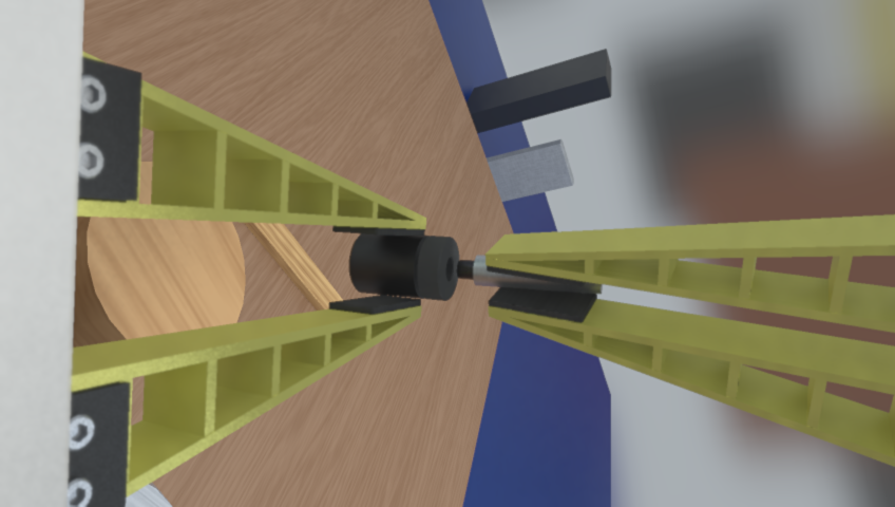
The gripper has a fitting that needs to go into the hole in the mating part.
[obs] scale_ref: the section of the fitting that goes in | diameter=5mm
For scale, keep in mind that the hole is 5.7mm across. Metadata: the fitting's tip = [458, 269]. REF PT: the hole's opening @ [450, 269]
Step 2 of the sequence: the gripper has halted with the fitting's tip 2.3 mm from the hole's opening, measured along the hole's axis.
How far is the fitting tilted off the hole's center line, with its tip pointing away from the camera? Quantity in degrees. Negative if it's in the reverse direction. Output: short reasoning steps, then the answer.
Tip at [458, 269]
10 mm back along its center line: [497, 271]
If it were straight, that would be at [496, 272]
The difference has a component of 0.5 px farther from the camera
At about 1.0 px/mm, that's 0.5 / 1.0 = 0.5 mm
Its tail end leans asin(0.5 / 10) = 3° that way, so its tip points closer to the camera
Answer: -3
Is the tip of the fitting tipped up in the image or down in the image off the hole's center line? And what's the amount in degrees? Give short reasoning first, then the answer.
Tip at [458, 269]
10 mm back along its center line: [497, 271]
If it were straight, that would be at [496, 272]
The difference has a component of 0.6 px up in the image
At about 3.96 px/mm, that's 0.6 / 3.96 = 0.2 mm
Its tail end leans asin(0.2 / 10) = 1° that way, so its tip points down in the image
Answer: down, 1°
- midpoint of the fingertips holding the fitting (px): [496, 275]
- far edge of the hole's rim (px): [453, 269]
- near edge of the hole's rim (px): [446, 268]
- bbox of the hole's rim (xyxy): [446, 258, 453, 280]
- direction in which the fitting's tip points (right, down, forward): [-0.96, -0.05, 0.28]
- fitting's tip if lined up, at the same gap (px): [458, 269]
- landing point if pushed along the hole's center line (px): [450, 268]
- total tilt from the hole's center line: 3°
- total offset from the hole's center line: 0.3 mm
